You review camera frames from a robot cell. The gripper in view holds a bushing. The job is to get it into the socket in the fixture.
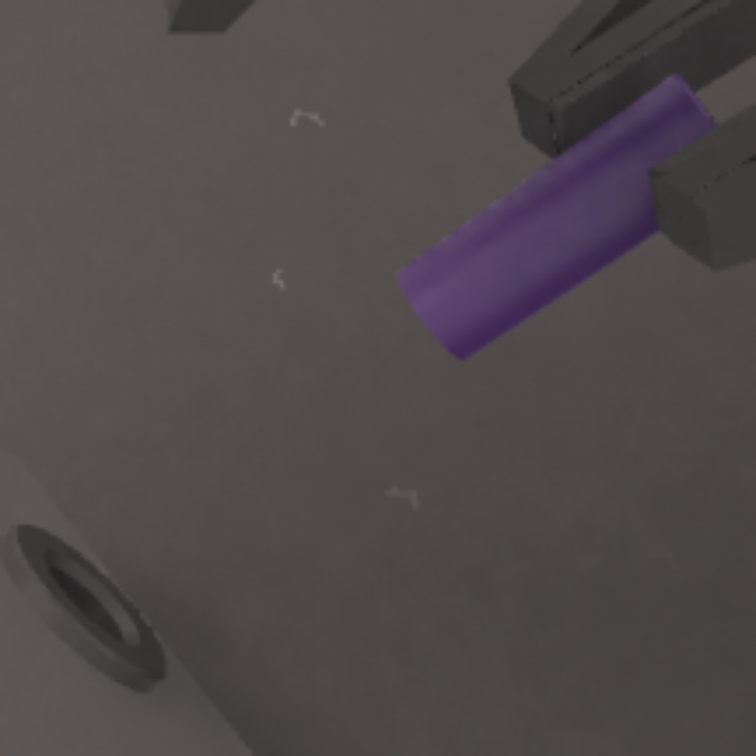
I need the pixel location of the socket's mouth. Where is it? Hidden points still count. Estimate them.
[92, 597]
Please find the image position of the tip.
[431, 315]
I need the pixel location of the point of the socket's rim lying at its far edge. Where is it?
[102, 588]
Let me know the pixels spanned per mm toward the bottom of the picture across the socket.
12.0
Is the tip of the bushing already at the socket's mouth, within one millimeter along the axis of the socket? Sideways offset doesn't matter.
no
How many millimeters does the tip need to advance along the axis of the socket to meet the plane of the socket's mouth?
34.8 mm
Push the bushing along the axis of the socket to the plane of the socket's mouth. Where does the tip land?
[111, 626]
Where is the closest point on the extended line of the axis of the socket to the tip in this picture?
[403, 289]
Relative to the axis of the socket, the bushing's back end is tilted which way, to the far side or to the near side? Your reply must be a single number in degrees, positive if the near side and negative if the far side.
11.3
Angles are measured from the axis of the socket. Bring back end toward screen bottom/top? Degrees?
Toward screen top, 9.8°
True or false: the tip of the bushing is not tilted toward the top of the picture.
False
